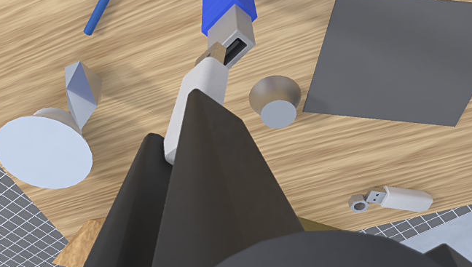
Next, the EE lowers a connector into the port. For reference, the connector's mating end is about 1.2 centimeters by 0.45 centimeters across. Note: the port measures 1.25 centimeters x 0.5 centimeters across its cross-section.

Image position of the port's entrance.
(231, 52)
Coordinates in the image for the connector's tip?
(211, 54)
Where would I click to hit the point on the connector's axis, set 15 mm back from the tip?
(204, 80)
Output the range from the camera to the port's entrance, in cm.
16.7 cm
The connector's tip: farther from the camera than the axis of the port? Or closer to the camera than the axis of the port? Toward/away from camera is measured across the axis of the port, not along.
Closer
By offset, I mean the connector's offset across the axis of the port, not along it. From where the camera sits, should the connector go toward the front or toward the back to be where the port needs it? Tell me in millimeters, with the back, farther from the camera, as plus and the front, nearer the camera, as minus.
+4.2 mm
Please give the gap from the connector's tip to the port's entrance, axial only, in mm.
8.3 mm
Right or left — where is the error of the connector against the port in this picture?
Left
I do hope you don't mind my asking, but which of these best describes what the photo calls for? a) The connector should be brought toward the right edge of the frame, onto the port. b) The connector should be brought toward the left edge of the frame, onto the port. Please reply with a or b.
a
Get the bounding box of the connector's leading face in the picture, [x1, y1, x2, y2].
[195, 40, 227, 67]
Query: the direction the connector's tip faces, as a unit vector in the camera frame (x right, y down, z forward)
[0.17, -0.66, 0.73]
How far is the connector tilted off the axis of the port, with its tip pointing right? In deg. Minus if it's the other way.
+9
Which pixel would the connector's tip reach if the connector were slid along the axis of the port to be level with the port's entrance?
(211, 43)
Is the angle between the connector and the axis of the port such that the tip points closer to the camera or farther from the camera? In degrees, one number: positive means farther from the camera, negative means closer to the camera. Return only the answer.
-6
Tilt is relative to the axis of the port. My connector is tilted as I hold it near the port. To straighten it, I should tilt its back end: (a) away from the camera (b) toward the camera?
b
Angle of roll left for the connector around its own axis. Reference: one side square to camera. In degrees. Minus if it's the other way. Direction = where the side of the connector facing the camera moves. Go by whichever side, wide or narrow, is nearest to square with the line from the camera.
-29
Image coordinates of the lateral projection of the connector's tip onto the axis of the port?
(231, 63)
